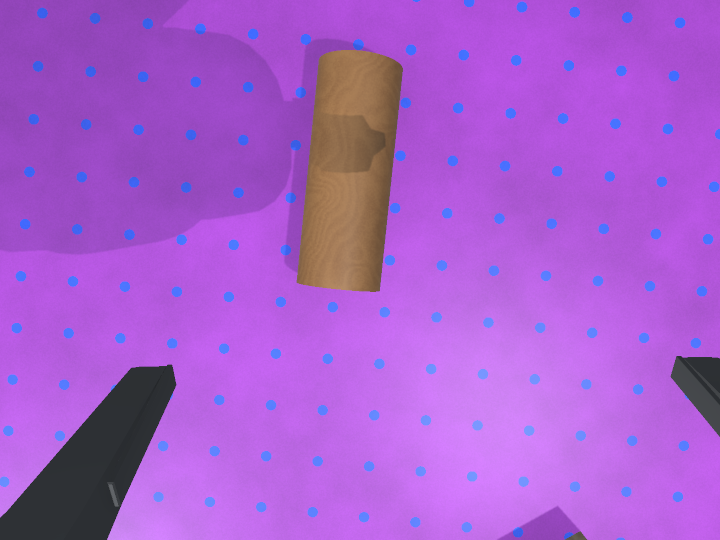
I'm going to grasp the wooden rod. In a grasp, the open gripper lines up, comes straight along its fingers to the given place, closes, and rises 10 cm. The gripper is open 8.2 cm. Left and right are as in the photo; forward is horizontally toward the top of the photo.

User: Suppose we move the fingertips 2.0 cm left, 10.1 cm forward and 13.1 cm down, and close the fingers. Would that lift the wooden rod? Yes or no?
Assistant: No
